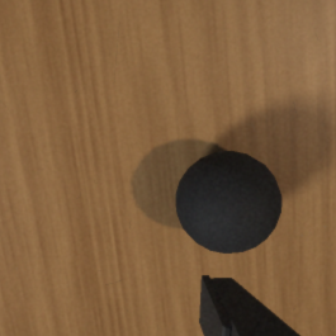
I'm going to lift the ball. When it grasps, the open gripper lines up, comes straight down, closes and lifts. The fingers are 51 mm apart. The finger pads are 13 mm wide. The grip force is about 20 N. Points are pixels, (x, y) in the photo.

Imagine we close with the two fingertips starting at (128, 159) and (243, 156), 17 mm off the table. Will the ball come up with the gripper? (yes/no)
no
